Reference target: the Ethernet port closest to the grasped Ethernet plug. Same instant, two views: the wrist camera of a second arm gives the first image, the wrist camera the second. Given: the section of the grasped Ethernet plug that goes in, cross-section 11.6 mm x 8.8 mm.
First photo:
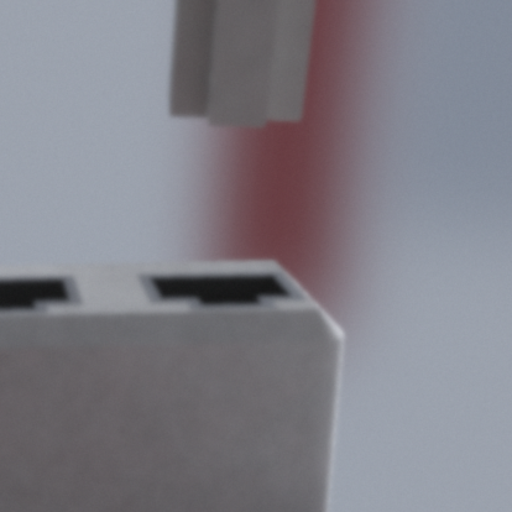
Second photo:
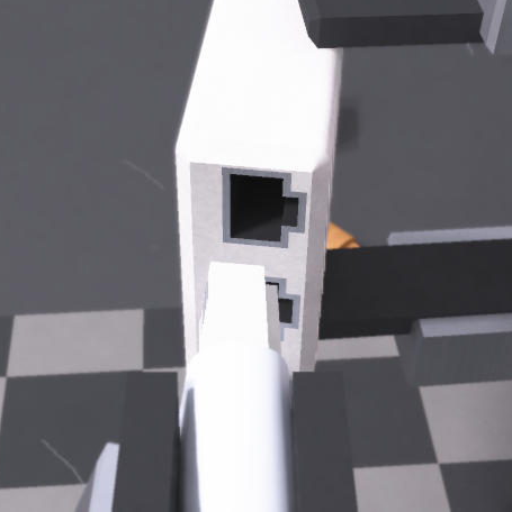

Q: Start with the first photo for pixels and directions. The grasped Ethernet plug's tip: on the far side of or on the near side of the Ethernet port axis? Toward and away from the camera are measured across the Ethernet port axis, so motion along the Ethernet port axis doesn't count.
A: far side
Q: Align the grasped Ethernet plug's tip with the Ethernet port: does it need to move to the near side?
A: yes
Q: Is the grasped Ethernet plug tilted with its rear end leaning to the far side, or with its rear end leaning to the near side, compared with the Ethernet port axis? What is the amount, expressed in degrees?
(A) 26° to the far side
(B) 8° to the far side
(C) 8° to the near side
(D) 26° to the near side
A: C
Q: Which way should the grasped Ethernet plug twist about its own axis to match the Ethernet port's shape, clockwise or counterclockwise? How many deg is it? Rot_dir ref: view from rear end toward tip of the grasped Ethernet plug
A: counterclockwise, 8°
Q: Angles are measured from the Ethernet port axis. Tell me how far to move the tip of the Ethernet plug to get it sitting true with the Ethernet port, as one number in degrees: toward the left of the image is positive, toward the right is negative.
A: -2°
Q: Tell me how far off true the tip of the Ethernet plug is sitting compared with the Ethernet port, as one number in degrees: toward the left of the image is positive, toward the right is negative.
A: 2°
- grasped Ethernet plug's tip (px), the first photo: (232, 108)
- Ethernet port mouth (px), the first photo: (219, 287)
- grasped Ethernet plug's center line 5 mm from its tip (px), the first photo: (237, 54)
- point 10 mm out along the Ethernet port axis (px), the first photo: (224, 183)
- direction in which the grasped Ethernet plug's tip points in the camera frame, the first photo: [0.00, 0.89, 0.46]
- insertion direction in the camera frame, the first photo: [0.01, 0.95, 0.33]
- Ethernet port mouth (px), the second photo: (255, 208)
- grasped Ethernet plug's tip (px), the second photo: (230, 294)
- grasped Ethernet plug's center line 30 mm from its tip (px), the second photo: (235, 503)
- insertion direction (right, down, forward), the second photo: [0.12, -0.68, 0.72]
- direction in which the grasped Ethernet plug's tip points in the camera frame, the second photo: [-0.02, -0.69, 0.73]
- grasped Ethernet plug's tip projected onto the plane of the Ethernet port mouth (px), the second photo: (246, 204)
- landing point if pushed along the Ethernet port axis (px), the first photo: (223, 283)
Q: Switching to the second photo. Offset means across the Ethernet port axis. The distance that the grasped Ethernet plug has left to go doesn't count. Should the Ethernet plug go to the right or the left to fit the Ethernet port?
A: It should go to the right.
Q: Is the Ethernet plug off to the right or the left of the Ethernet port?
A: It's off to the left.
